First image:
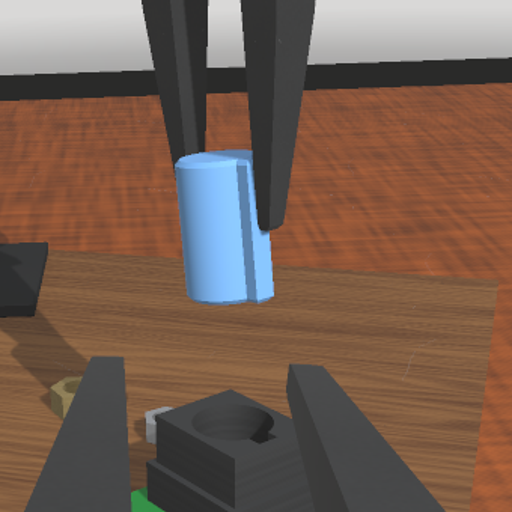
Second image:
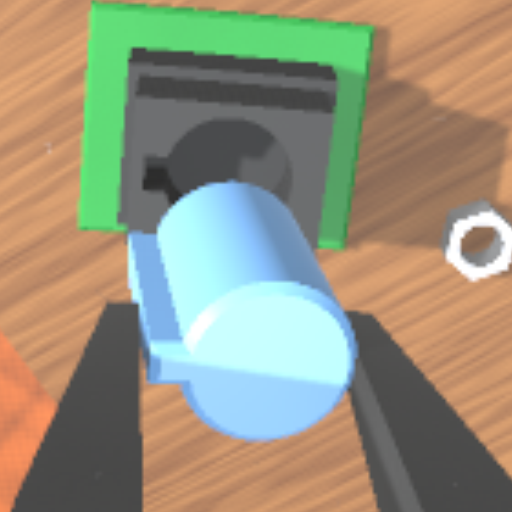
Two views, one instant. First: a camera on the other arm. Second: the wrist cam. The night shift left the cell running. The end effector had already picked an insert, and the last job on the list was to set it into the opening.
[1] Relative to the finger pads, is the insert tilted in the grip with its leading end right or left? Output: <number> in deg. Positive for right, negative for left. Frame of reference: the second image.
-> -5

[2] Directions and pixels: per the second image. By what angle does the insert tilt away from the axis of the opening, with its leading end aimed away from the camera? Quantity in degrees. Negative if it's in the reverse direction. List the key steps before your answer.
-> If it were straight, the insert would be seen about 23° from end-on
It's seen about 25° from end-on
Its rear end leans 25 - 23 = 2° farther from the camera, so its leading end points closer to the camera
So: -2

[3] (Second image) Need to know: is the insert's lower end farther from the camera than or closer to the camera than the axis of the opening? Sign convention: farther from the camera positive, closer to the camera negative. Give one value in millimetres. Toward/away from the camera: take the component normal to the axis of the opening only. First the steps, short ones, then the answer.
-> The second image: leading end at [226, 249], opening at [228, 179]
The first image: leading end at [228, 294], opening at [232, 421]
Let g be the gap along the axis, d the offset away from the second image's camera, and s the offset to the right in the second image
s ≈ -1.1 mm
In the second image it looks 9.5 mm out along the axis: 0.33 g + 0.94 d + 0.01 s = 9.5
In the first image it looks 31.2 mm out along the axis: 0.9 g + 0.33 d + 0.28 s = 31.2
Solving: g = 35.9 mm, d = -2.5 mm
So: -2.5
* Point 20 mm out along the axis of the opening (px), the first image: [232, 350]
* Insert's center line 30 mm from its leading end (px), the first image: [218, 173]
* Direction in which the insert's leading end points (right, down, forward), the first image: [0.10, 0.95, 0.29]
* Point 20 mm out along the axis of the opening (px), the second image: [232, 224]
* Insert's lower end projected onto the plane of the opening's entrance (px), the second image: [220, 165]
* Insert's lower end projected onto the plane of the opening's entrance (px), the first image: [229, 426]

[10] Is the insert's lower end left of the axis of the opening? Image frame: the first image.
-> Yes

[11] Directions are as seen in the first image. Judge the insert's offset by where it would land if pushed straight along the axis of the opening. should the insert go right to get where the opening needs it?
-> yes
